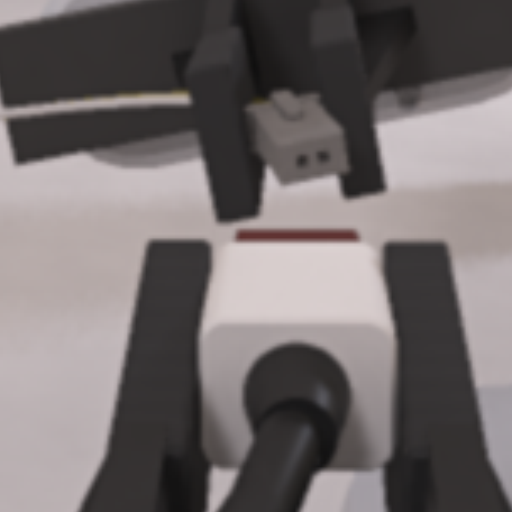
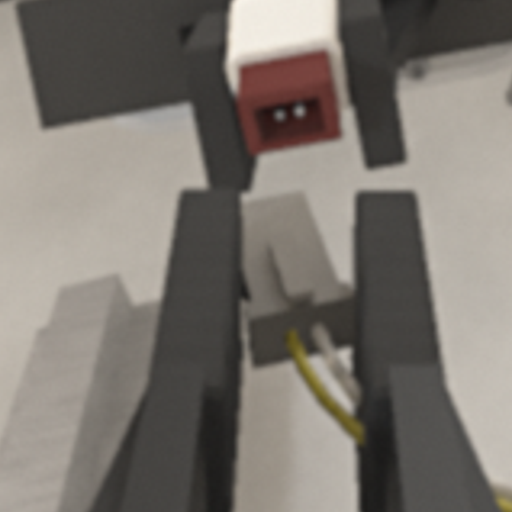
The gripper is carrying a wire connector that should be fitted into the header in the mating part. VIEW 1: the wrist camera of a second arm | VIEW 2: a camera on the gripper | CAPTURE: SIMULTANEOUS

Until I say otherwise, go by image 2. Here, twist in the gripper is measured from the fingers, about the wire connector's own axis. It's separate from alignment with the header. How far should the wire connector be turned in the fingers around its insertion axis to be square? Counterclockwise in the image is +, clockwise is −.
-3.9°

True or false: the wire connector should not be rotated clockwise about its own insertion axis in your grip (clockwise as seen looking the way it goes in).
False

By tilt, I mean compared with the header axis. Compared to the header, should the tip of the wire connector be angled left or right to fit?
Right.

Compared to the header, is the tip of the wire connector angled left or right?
Left.

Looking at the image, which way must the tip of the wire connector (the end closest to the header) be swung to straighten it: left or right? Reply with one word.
right

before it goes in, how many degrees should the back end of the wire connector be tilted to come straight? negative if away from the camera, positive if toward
-3.1°

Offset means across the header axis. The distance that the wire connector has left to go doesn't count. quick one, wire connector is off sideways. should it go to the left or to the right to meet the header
to the right

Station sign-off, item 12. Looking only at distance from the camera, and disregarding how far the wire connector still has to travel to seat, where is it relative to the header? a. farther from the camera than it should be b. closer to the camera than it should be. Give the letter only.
b

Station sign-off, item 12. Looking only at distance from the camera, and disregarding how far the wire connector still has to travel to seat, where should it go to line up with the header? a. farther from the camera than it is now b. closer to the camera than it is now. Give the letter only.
a

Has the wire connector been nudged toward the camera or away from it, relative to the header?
Toward it

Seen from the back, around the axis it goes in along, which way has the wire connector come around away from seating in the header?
Clockwise
